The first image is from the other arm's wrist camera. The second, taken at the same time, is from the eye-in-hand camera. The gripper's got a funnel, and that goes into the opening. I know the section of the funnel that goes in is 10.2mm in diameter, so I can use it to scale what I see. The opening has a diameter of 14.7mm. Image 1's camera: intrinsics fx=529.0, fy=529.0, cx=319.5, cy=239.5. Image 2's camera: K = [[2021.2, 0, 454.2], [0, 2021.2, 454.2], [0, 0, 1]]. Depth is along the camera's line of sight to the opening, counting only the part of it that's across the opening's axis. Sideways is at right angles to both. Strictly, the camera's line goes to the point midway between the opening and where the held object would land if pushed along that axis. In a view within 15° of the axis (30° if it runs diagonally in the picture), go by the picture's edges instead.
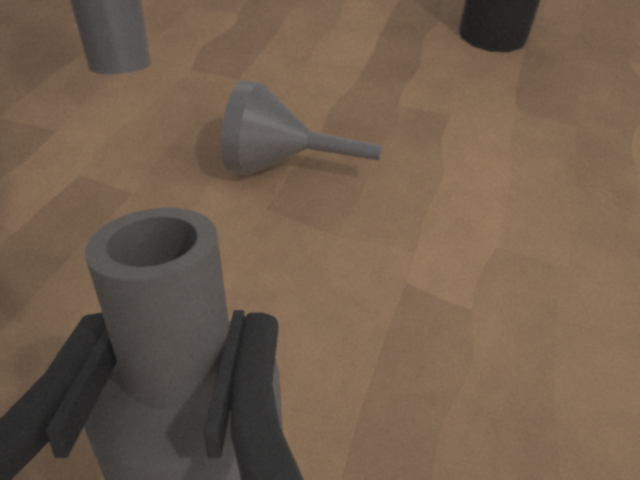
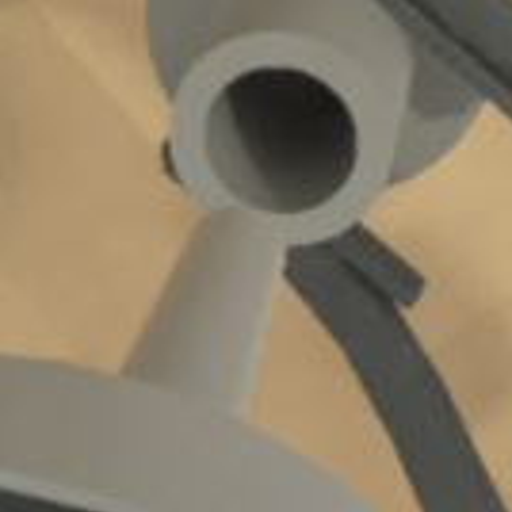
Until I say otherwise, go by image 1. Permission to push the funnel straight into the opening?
Yes. It's lined up and straight, so push it straight in.
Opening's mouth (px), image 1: (152, 240)
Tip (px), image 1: (120, 65)
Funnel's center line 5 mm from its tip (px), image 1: (112, 26)
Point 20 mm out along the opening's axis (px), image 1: (128, 126)
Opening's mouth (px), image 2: (280, 141)
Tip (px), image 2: (235, 252)
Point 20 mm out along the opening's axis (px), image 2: (250, 221)
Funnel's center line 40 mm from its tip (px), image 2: (142, 496)
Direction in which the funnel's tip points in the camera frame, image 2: [0.05, -0.48, 0.88]
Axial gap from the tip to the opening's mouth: 28.6 mm
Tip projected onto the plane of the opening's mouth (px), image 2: (280, 133)
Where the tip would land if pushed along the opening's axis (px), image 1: (156, 238)
